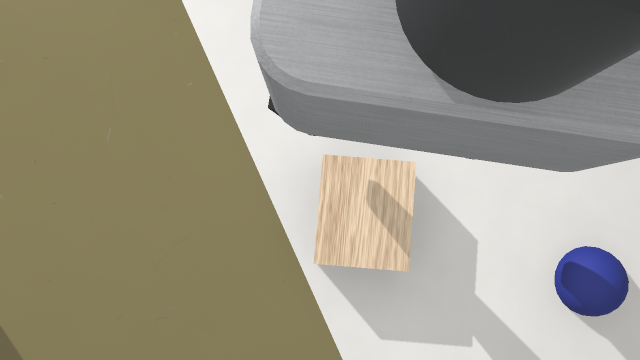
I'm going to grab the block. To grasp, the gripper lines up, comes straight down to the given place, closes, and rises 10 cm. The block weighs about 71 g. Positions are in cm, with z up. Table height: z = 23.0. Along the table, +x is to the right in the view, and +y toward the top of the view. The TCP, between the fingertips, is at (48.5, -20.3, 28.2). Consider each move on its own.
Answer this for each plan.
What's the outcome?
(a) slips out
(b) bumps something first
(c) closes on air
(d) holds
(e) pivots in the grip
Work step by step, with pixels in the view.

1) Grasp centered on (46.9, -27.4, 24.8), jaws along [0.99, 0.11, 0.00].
Open fingertips: (292, 263) and (429, 248)
Their height above the table: 1.8 cm
Way in: clear.
The fingers overlap it by 1.2 cm from their tips.
Width at the pads: 6.0 cm
Once gripped, the pads press on it about 5° from head-on.
Weight: about 71 g
Center of mass: (363, 213), 2.8 cm horizontally from the middle of where it's gripped
The pads can hold that.
Answer: d

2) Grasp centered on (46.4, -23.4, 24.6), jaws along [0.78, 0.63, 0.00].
Open fingertips: (299, 235) and (404, 150)
Their height above the table: 1.6 cm
Way in: clear.
The fingers overlap it by 1.4 cm from their tips.
They meet a corner or a slope.
That's too steep for friction to hold.
Answer: a

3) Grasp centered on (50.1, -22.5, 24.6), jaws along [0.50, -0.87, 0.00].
Open fingertips: (376, 121) and (445, 238)
Their height above the table: 1.6 cm
Way in: clear.
The fingers overlap it by 1.4 cm from their tips.
They meet a corner or a slope.
That's too steep for friction to hold.
Answer: a

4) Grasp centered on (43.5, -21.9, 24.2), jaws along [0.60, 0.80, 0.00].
Open fingertips: (267, 223) and (348, 117)
Their height above the table: 1.2 cm
Way in: clear.
The fingers overlap it by 1.8 cm from their tips.
They meet a corner or a slope.
That's too steep for friction to hold.
Answer: a

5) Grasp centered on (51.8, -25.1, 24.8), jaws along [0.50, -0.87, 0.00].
Open fingertips: (403, 160) and (473, 279)
Their height above the table: 1.8 cm
Way in: a finger hits the block at (398, 162).
Answer: b

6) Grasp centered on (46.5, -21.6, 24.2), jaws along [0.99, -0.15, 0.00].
Open fingertips: (287, 156) and (419, 175)
Their height above the table: 1.2 cm
Way in: clear.
The fingers overlap it by 1.8 cm from their tips.
Width at the pads: 5.9 cm
Once gripped, the pads press on it about 5° from head-on.
Weight: about 71 g
Center of mass: (363, 213), 3.1 cm horizontally from the middle of where it's gripped
The pads can hold that.
Answer: d

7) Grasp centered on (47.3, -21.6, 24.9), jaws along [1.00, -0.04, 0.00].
Open fingertips: (298, 161) and (434, 167)
Their height above the table: 1.9 cm
Way in: clear.
The fingers overlap it by 1.1 cm from their tips.
Width at the pads: 5.7 cm
Once gripped, the pads press on it head-on.
Weight: about 71 g
Center of mass: (363, 213), 3.1 cm horizontally from the middle of where it's gripped
The pads can hold that.
Answer: d

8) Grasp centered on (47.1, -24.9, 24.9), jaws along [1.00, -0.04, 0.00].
Open fingertips: (295, 212) and (432, 218)
Their height above the table: 1.9 cm
Way in: clear.
The fingers overlap it by 1.1 cm from their tips.
Width at the pads: 5.8 cm
Once gripped, the pads press on it head-on.
Weight: about 71 g
Center of mass: (363, 213), 0.2 cm horizontally from the middle of where it's gripped
The pads can hold that.
Answer: d
